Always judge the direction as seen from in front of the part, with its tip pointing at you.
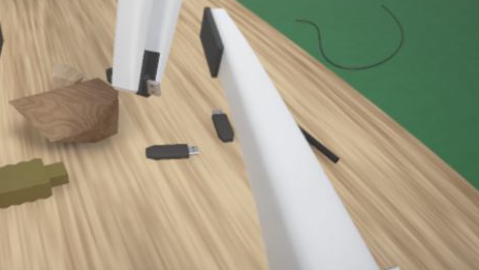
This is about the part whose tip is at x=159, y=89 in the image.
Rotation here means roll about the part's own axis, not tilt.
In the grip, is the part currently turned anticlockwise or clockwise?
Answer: Anticlockwise
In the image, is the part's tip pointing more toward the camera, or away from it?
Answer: Toward
